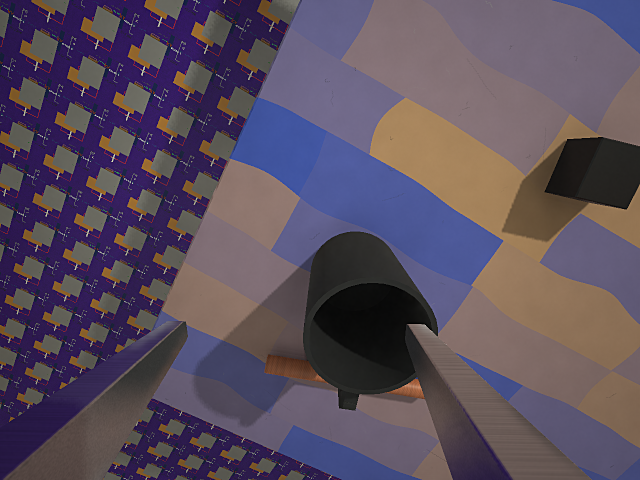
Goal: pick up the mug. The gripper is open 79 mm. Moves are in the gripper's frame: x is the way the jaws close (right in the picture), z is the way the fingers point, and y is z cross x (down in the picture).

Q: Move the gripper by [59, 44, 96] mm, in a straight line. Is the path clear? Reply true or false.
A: false

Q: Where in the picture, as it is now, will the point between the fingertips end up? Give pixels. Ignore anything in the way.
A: [392, 308]
